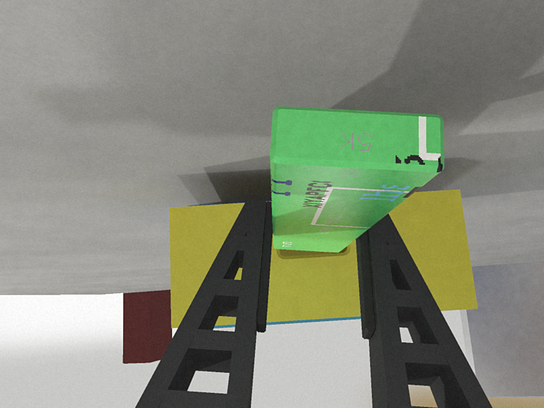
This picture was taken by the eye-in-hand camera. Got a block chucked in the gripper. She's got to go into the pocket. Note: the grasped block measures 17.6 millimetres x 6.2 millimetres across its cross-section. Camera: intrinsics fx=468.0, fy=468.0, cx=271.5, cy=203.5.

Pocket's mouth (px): [312, 240]
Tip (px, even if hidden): [307, 239]
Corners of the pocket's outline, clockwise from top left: [278, 229], [345, 225], [347, 252], [280, 256]
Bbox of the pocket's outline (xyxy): [278, 225, 347, 256]
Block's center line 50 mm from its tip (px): [328, 197]
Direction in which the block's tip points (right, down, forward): [0.01, 0.21, 0.98]

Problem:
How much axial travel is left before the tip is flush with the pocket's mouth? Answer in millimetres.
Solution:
Hard to tell when looking along the axis: probably 0 to 11 mm. A look from the side would settle it.
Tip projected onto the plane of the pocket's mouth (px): [305, 242]
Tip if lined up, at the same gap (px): [315, 237]

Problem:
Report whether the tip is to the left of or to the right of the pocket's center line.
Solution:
Left

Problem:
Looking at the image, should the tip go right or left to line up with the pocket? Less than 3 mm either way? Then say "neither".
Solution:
neither

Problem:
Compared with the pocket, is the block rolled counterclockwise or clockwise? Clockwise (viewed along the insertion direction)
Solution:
Clockwise

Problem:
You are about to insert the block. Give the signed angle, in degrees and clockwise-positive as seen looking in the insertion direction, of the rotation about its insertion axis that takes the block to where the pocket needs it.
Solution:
-7°
